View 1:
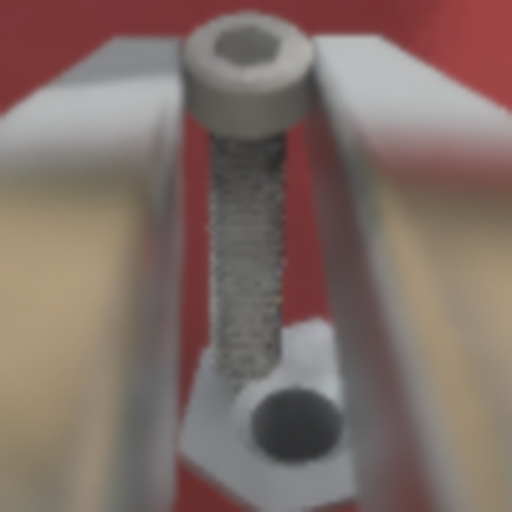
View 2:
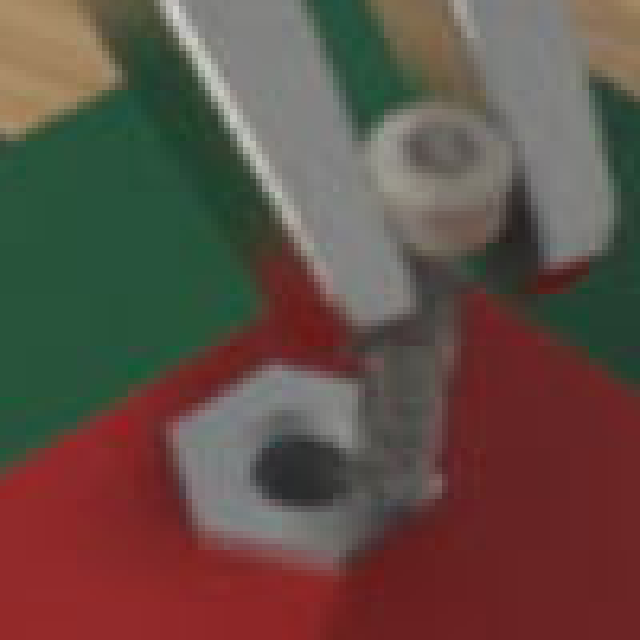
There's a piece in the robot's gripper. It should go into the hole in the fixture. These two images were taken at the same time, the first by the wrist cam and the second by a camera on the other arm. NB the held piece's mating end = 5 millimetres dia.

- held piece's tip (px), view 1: (245,359)
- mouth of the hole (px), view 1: (296,415)
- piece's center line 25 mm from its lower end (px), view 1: (247,76)
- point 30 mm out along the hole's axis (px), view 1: (304,118)
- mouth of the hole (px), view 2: (304,457)
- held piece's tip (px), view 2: (389,477)
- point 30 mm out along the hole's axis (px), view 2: (321,47)
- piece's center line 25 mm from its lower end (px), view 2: (436,180)
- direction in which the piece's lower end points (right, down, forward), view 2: [-0.10, 0.70, 0.71]
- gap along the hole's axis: 0.8 mm
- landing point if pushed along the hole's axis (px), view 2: (388,487)
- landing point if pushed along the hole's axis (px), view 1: (245,365)
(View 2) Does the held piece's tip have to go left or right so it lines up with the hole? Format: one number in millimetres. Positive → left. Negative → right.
+5.1
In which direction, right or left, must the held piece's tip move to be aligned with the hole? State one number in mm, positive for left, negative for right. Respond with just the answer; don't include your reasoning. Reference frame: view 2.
+5.1
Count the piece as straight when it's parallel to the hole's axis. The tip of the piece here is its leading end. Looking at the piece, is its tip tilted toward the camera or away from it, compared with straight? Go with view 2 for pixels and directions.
away
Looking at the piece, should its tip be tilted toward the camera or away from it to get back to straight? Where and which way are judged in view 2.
toward
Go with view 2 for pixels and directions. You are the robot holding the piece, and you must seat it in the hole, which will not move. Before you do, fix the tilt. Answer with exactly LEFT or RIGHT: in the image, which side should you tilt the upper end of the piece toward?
LEFT
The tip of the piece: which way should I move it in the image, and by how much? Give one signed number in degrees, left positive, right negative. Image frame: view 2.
-3°
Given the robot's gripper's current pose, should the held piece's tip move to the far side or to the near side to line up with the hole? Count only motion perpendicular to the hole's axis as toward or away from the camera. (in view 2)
far side
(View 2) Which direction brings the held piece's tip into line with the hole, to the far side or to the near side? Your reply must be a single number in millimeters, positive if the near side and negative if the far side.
-2.1
